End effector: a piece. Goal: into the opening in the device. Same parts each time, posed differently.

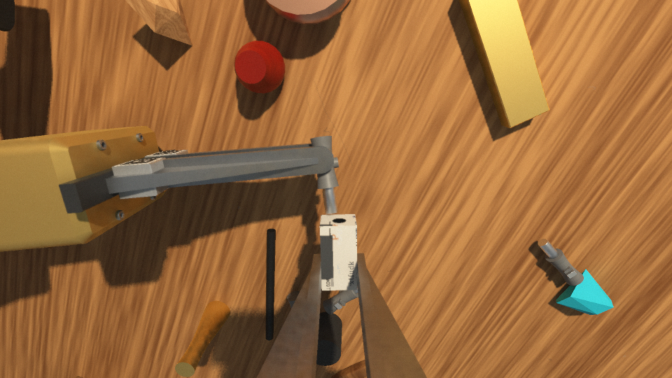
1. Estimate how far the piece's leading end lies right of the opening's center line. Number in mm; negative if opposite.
-4
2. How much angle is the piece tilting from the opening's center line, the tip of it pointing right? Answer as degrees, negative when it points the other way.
+7

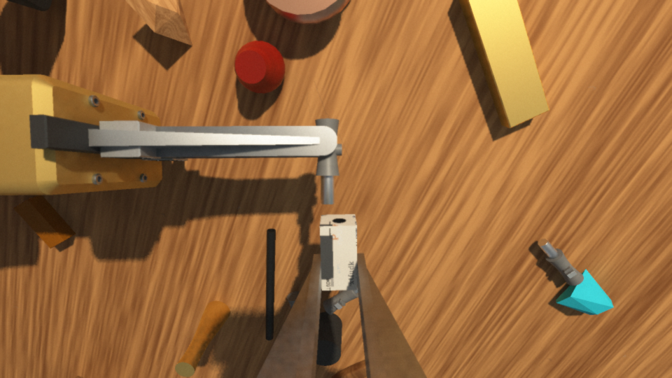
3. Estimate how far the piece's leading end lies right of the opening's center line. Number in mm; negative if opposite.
-6
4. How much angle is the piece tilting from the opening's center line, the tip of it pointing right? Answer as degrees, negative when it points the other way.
-1

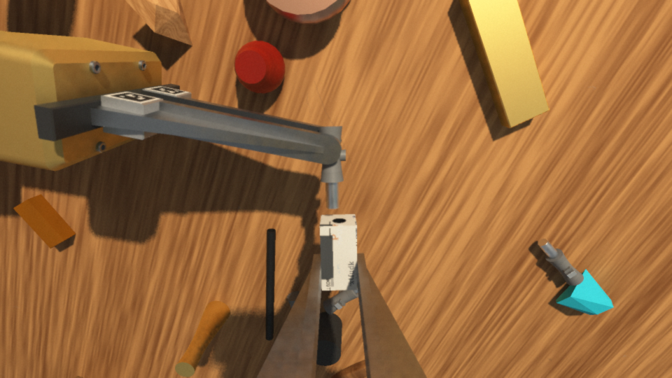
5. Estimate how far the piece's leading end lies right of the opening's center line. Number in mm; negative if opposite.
-3
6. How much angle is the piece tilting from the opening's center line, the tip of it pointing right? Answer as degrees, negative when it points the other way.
0

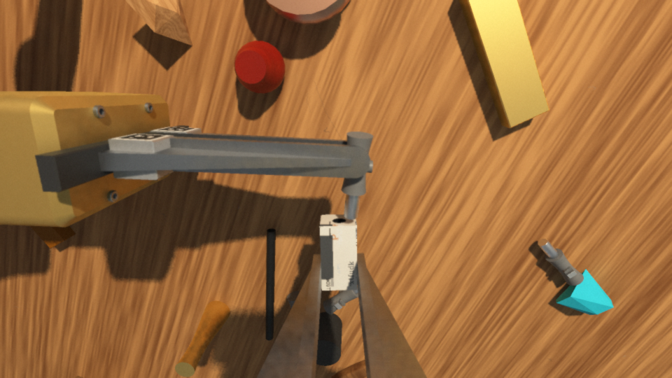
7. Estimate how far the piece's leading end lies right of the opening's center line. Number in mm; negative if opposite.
+6
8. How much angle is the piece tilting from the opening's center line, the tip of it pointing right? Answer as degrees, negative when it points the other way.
-6

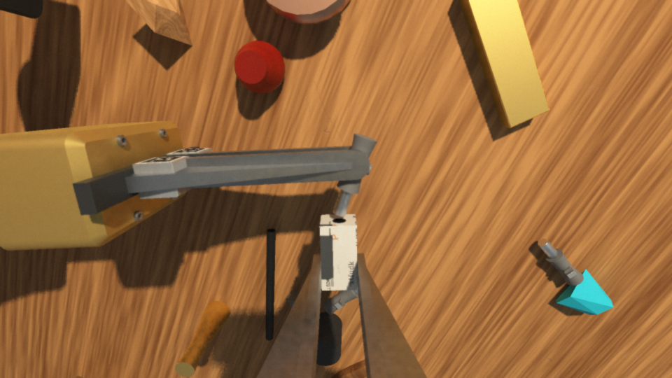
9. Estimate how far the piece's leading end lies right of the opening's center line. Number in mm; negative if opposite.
0
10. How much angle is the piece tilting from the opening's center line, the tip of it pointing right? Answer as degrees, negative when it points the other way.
-19

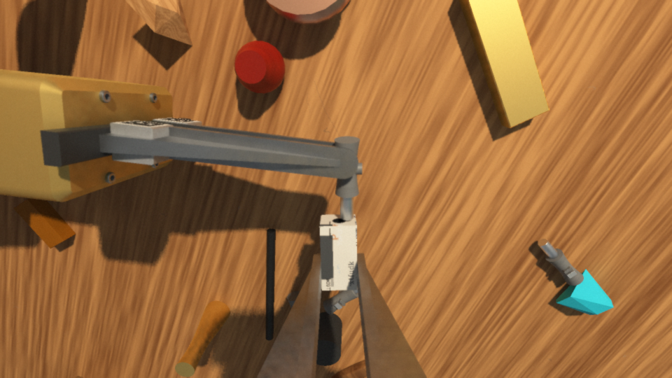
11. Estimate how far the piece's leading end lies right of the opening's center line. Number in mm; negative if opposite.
+4
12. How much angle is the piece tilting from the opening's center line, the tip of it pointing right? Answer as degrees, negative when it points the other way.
0

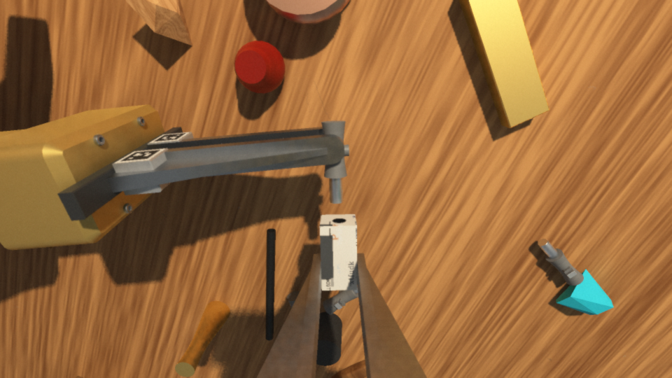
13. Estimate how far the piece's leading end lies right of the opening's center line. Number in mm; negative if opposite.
-1
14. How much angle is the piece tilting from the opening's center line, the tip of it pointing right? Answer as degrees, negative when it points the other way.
+1

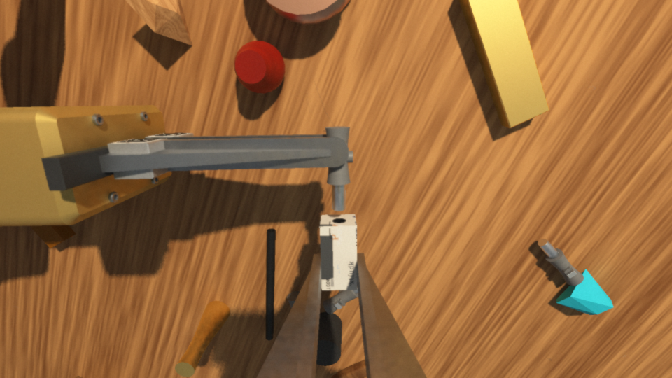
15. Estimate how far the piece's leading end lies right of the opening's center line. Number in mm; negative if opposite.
0
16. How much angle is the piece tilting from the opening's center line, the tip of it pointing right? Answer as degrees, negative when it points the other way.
0
